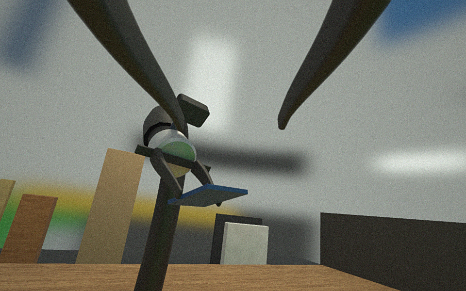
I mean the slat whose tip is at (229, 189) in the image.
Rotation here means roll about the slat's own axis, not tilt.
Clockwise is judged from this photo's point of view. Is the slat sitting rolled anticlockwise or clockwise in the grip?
anticlockwise
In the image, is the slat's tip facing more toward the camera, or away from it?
toward
